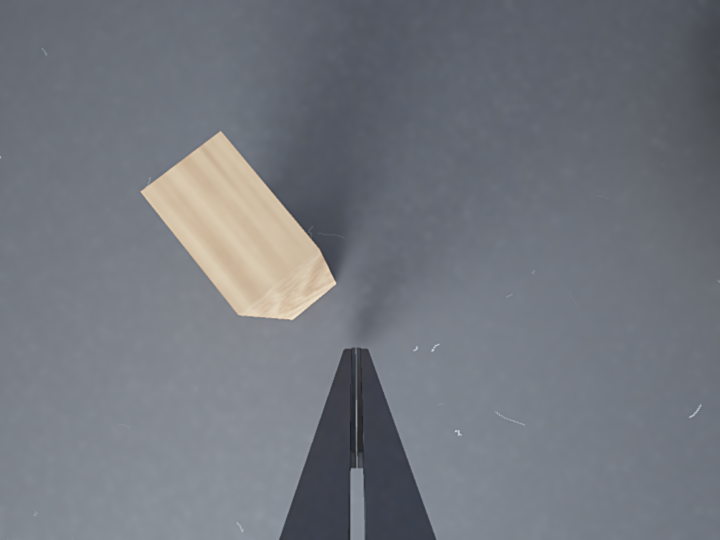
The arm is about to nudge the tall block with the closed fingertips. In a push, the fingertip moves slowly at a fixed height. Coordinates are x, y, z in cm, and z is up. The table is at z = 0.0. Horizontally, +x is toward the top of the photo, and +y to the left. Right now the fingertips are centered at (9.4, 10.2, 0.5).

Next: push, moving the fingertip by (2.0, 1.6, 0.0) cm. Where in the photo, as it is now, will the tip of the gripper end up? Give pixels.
(307, 293)

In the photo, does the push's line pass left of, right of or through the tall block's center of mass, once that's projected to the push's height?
Through it

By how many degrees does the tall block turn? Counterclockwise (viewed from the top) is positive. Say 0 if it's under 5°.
0

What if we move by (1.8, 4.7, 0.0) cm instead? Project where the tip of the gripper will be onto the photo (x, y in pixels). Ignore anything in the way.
(218, 299)

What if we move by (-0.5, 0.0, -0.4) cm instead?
(356, 369)
